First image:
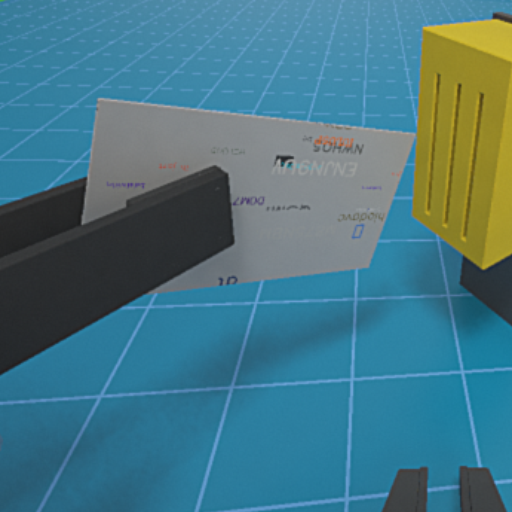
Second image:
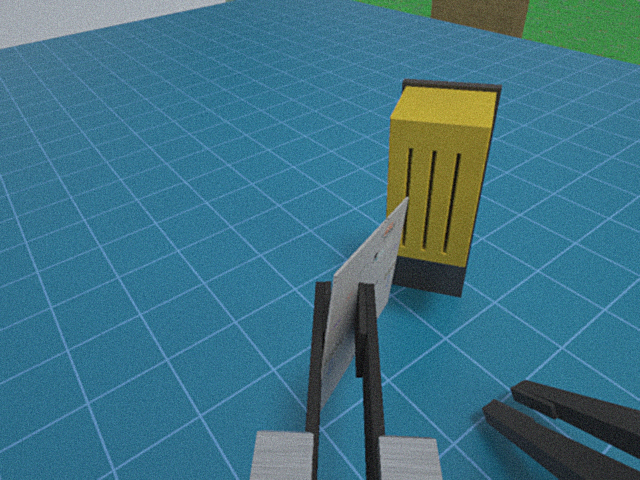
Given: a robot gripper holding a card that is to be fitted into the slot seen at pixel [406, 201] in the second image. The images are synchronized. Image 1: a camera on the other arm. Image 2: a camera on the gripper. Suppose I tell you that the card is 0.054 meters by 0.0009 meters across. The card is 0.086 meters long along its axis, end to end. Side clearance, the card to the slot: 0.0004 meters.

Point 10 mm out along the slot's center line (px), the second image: (402, 213)
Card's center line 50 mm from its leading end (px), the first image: (245, 205)
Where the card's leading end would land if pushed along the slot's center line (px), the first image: (428, 189)
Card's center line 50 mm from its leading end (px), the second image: (362, 300)
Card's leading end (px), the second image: (396, 252)
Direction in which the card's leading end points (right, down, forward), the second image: [0.40, -0.34, 0.85]
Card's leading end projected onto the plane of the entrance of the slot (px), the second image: (404, 229)
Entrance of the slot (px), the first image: (432, 149)
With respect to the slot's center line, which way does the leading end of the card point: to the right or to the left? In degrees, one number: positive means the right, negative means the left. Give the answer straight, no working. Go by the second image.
8
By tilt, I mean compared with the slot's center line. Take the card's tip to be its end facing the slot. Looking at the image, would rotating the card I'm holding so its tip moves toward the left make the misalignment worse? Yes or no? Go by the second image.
No
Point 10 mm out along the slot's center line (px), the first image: (409, 156)
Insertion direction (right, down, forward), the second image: [0.33, -0.61, 0.72]
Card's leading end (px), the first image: (390, 203)
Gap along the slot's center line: 17.4 mm
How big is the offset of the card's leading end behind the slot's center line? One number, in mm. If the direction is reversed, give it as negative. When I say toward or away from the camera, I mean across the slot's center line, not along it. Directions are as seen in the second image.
16.4
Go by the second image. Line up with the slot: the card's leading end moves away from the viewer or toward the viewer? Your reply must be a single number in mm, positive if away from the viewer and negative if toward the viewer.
-16.4
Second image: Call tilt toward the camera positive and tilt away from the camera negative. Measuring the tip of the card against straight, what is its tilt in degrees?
-16°
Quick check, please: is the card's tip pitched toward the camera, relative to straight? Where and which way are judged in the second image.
No
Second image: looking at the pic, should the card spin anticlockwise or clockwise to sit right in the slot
anticlockwise
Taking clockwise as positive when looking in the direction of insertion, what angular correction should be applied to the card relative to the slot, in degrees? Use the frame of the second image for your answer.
-4°
